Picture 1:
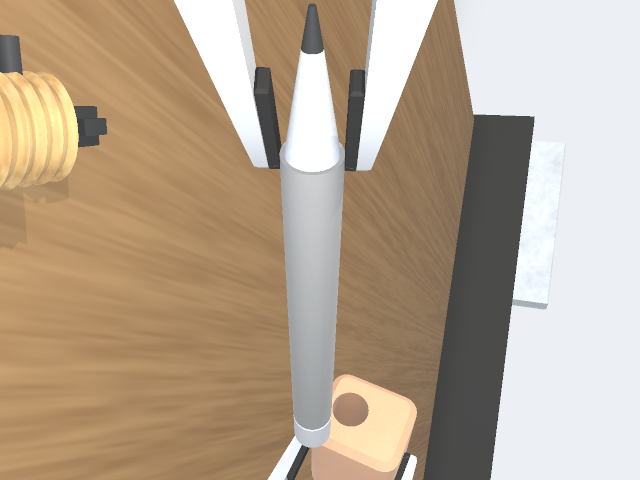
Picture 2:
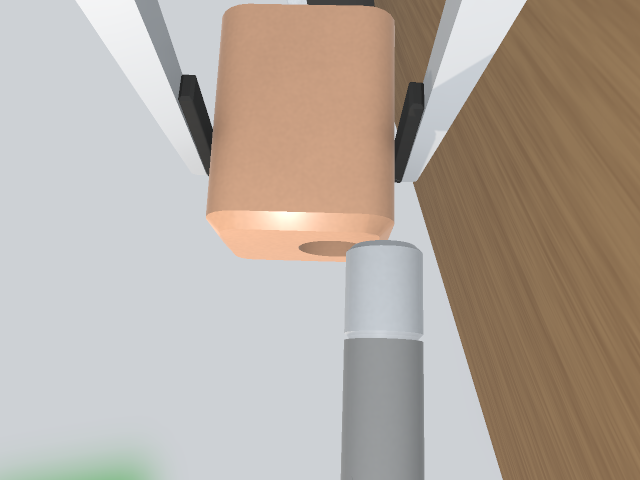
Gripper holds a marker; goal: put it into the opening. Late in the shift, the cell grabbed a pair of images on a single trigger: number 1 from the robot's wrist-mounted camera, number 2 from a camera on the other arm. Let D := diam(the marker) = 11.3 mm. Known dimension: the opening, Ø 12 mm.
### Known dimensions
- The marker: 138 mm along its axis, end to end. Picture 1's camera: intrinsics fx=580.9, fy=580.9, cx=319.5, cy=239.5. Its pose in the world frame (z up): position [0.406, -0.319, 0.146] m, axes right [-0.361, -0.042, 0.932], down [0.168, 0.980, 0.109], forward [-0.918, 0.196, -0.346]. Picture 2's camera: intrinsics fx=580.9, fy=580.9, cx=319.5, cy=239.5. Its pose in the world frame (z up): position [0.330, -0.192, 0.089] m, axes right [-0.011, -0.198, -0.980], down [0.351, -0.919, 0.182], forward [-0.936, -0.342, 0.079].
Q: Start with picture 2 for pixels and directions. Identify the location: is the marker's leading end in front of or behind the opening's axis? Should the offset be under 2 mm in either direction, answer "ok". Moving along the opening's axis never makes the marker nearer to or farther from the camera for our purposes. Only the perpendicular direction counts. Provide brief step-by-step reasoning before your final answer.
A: Picture 2: leading end at x=384, y=247, opening at x=333, y=249
Picture 1: leading end at x=312, y=431, opening at x=350, y=409
Let g be the gap along the axis, d the offset away from picture 2's camera, and s the offset to the right in picture 2
s ≈ 8.2 mm
In picture 2 it looks -0.5 mm out along the axis: 0.97 g + 0.22 d - 0.01 s = -0.5
In picture 1 it looks -8.1 mm out along the axis: 0.44 g + 0.87 d + 0.23 s = -8.1
Solving: g = 2.5 mm, d = -12.7 mm
Answer: In front
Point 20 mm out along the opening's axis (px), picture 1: x=353, y=379
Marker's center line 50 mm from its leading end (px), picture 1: x=312, y=346
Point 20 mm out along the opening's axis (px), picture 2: x=329, y=367
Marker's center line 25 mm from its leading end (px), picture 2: x=382, y=422
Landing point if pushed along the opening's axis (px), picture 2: x=384, y=230
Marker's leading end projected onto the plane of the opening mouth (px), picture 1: x=312, y=434

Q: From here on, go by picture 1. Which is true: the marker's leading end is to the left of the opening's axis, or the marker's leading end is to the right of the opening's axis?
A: Left

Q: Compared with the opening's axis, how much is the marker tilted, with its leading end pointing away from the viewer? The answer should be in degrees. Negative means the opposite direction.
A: 0
